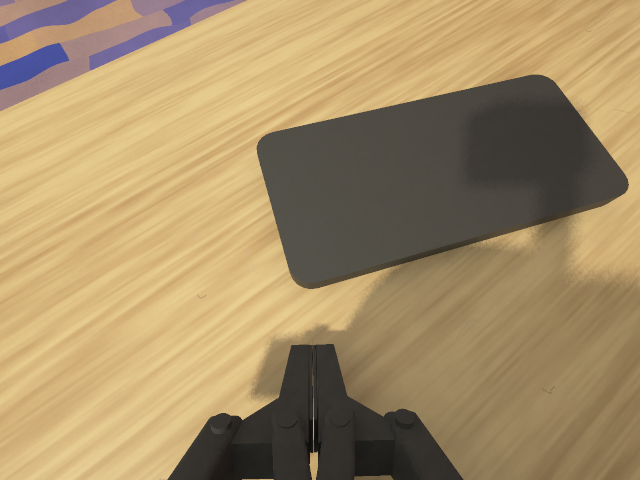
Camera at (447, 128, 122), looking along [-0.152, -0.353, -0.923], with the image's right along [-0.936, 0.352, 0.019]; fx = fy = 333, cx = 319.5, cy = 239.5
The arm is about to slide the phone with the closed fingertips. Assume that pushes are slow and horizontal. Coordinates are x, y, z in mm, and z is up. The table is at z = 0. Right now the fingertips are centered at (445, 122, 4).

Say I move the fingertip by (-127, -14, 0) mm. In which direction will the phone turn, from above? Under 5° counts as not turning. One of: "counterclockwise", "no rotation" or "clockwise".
no rotation

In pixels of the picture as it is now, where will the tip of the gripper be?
(594, 207)

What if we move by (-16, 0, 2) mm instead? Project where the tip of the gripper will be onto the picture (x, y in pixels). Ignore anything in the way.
(357, 340)

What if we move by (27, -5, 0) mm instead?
(230, 372)
